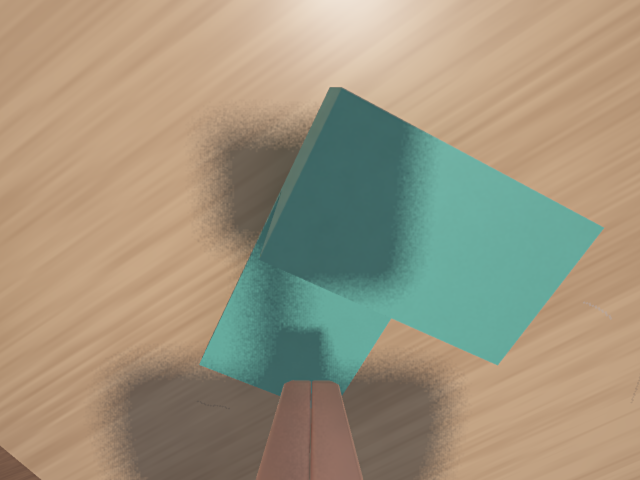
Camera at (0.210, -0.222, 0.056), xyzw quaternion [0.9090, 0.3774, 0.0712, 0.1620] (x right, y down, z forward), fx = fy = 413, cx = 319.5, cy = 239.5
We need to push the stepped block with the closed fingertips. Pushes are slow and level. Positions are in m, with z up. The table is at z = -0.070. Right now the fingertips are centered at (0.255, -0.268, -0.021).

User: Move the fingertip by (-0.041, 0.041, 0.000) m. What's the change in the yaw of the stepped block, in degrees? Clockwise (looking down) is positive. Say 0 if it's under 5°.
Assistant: 25

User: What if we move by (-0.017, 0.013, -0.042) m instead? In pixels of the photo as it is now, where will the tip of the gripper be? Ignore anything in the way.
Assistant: (303, 239)

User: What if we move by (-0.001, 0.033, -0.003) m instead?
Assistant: (414, 287)
